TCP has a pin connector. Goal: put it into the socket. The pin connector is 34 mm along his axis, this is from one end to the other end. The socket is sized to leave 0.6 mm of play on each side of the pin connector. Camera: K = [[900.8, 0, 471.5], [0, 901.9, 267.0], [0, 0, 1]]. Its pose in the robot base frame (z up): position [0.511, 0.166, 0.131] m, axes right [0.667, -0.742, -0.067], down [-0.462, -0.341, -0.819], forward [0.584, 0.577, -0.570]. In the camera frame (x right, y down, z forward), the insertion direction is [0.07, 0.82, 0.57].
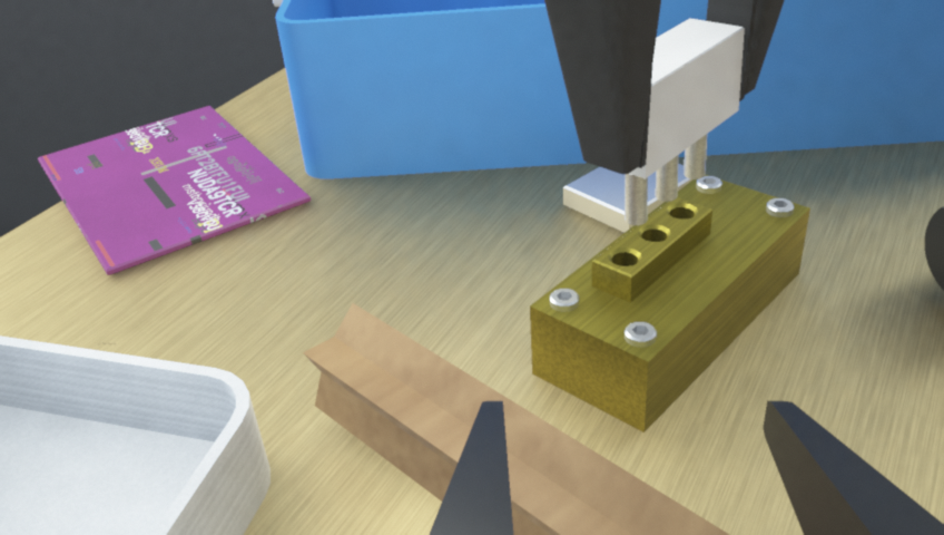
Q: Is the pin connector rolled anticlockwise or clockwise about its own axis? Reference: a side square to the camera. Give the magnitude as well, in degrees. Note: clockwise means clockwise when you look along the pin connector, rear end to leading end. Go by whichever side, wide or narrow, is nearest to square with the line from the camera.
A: Clockwise, 31°
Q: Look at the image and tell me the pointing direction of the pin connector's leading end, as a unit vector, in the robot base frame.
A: [0.00, -0.04, -1.00]
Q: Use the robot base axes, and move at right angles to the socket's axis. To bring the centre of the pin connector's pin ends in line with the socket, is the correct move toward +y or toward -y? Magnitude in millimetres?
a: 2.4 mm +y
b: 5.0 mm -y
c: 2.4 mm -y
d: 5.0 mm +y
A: a
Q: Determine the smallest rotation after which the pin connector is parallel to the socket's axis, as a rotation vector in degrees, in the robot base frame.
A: [2, 0, 0]
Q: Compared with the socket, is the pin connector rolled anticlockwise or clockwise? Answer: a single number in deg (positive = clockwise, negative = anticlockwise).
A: 0
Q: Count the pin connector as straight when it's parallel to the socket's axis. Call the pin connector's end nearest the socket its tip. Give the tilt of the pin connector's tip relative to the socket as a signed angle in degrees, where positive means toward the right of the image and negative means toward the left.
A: +2°
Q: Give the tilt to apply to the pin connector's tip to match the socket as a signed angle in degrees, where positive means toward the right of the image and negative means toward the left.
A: -2°
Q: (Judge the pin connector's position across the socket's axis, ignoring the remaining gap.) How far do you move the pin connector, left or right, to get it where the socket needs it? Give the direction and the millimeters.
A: 2.1 mm left
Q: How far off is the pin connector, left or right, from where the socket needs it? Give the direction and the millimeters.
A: 2.1 mm right
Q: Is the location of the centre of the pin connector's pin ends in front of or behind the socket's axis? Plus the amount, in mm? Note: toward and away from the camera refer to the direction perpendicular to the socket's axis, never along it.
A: In front, 1.1 mm
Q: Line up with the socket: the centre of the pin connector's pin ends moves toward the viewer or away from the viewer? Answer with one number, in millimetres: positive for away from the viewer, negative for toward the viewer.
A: 1.1
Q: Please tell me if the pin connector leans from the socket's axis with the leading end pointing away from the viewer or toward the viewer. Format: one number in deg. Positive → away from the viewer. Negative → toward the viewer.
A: -1
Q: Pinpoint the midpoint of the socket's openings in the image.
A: (654, 233)
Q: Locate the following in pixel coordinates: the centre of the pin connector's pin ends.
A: (666, 196)
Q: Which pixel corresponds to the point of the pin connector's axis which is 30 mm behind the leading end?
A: (669, 67)
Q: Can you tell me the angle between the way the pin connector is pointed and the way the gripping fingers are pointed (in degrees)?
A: 3°
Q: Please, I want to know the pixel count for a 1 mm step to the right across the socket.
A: 4.4
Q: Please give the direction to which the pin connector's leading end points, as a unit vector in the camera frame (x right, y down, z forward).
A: [0.10, 0.83, 0.55]
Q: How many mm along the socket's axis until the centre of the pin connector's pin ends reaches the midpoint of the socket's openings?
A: 10.6 mm
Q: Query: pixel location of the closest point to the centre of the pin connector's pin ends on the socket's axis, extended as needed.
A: (656, 193)
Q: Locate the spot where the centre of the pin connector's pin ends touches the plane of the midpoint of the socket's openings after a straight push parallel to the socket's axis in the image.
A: (663, 236)
